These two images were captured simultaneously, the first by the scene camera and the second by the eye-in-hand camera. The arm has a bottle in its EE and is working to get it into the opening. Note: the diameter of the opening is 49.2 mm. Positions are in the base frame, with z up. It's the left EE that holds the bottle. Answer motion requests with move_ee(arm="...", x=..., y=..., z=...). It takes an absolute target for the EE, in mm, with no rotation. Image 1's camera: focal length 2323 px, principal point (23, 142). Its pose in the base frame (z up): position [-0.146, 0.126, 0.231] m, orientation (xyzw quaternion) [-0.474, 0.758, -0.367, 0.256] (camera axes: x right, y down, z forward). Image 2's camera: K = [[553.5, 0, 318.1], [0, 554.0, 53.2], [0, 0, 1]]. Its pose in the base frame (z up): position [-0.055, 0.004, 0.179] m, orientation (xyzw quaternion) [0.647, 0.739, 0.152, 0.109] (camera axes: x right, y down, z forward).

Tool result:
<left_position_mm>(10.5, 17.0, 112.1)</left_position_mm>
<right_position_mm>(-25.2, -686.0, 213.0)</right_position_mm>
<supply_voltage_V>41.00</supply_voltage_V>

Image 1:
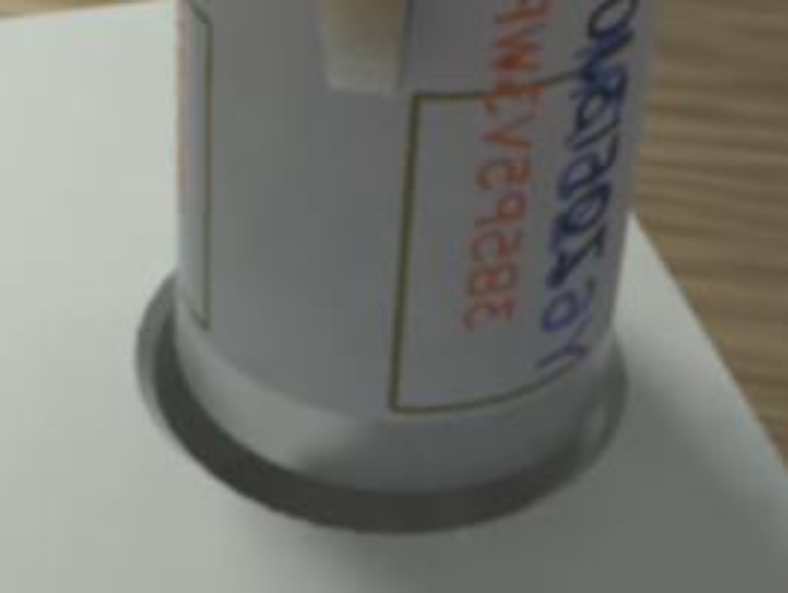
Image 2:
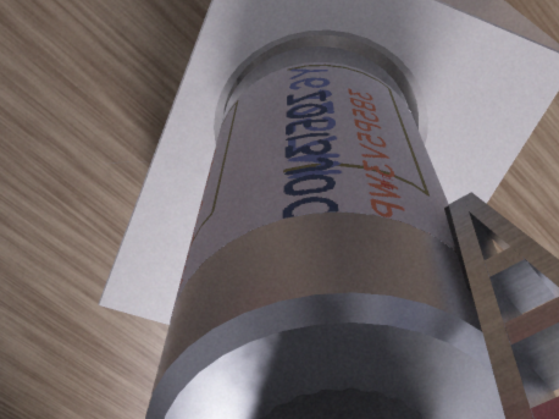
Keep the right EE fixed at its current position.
move_ee(arm="right", x=-25.2, y=-686.0, z=213.0)
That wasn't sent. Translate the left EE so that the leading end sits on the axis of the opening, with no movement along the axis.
move_ee(arm="left", x=10.6, y=18.2, z=112.1)
